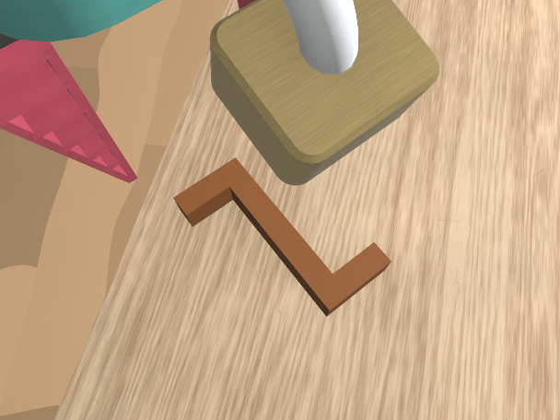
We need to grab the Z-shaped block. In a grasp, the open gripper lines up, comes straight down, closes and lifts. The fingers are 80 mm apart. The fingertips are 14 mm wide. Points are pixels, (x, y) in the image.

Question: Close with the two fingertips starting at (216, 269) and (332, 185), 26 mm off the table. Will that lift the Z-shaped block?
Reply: No.
